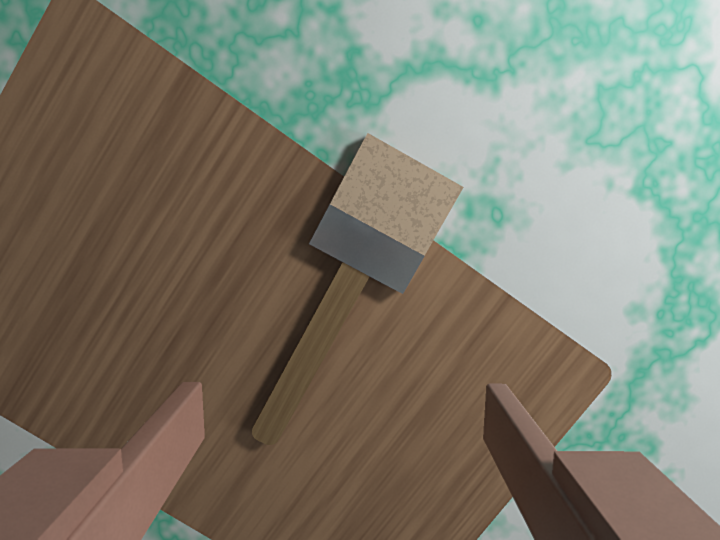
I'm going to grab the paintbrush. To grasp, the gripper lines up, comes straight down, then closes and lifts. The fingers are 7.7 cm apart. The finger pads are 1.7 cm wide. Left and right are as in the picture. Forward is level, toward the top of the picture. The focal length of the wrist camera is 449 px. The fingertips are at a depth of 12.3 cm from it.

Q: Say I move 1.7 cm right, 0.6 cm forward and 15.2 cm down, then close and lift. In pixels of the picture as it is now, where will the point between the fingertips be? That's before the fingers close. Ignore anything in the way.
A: (379, 280)

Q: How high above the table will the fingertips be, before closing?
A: 0.6 cm

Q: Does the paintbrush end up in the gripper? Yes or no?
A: Yes
